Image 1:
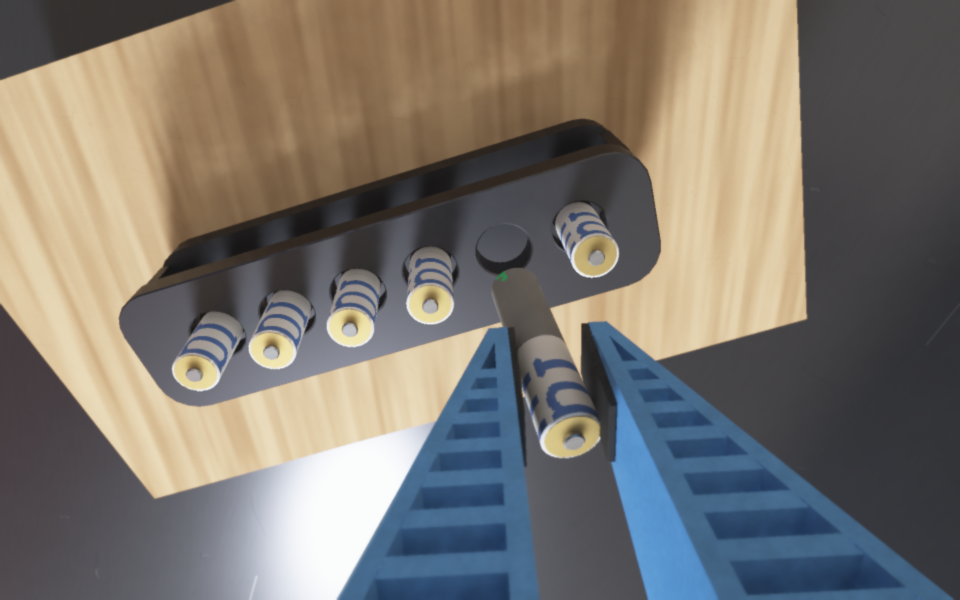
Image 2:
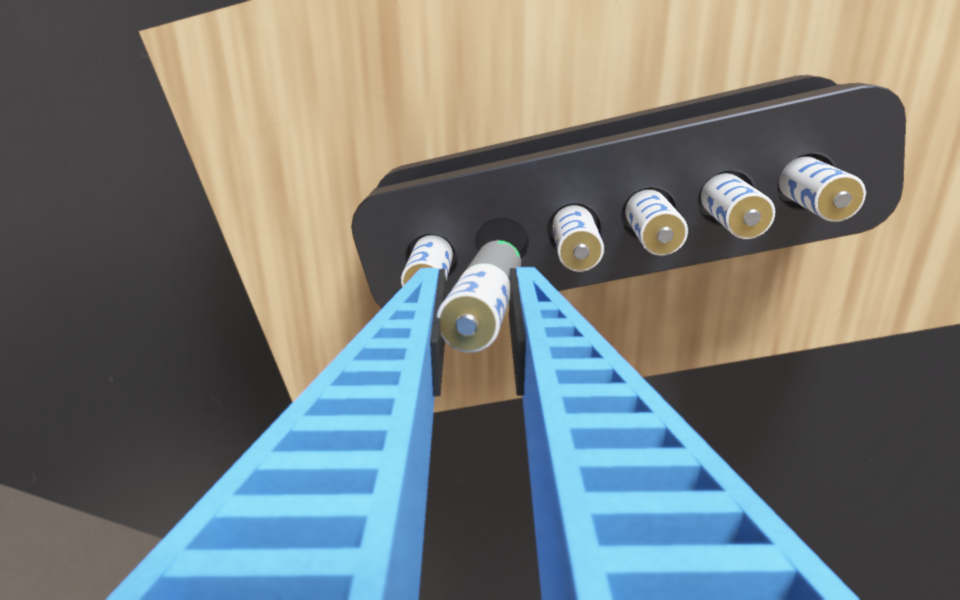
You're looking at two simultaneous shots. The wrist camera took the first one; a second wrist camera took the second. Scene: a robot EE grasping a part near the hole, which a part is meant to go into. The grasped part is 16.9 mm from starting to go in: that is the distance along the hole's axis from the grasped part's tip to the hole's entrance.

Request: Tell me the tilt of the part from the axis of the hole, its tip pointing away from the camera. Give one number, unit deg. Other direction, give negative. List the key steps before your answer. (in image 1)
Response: If it were straight, the part would be seen about 28° from end-on
It's seen about 37° from end-on
Its back end leans 37 - 28 = 9° further from the camera, so its tip points nearer to the camera
Answer: -9
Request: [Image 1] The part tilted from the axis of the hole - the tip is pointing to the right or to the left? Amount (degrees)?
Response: Left, 4°
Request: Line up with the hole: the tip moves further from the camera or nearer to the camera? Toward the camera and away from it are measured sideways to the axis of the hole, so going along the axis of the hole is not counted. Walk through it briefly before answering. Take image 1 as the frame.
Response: Image 1: tip at (514, 287), hole at (504, 250)
Image 2: tip at (498, 262), hole at (501, 244)
Let g be the gap along the axis, d the offset away from image 1's camera, and s the offset to the right in image 1
s ≈ 0.2 mm
In image 1 it looks 8.3 mm out along the axis: 0.42 g + 0.91 d = 8.3
In image 2 it looks 4.2 mm out along the axis: 0.32 g - 0.92 d + 0.21 s = 4.2
Solving: g = 16.9 mm, d = 1.3 mm
Answer: Nearer
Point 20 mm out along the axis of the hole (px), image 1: (513, 288)
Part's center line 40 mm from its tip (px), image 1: (565, 419)
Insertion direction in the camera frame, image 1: [-0.07, -0.48, 0.88]
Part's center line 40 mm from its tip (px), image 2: (471, 316)
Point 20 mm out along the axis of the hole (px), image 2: (500, 272)
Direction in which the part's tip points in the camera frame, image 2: [0.15, -0.29, 0.95]
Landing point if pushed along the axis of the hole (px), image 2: (500, 239)
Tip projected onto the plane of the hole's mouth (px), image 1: (506, 255)
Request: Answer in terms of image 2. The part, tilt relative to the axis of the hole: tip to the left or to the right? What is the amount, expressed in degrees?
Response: Right, 6°
